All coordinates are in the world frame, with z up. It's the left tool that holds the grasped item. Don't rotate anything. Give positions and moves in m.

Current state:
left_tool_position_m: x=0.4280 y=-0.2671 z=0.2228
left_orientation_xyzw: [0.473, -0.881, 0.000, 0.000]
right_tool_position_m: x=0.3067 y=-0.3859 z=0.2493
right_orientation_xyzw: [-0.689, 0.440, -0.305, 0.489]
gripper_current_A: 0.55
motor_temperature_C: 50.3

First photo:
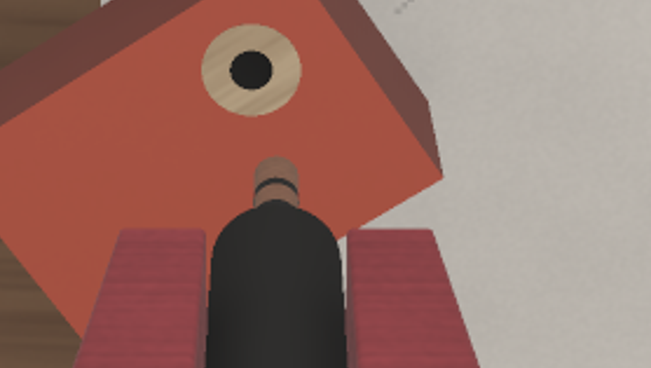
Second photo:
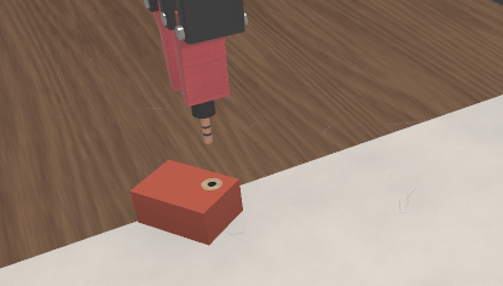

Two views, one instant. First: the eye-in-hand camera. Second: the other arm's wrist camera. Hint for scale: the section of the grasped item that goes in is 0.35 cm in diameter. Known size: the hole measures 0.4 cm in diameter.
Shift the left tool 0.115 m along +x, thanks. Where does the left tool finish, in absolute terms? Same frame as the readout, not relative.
x=0.5430 y=-0.2671 z=0.2228
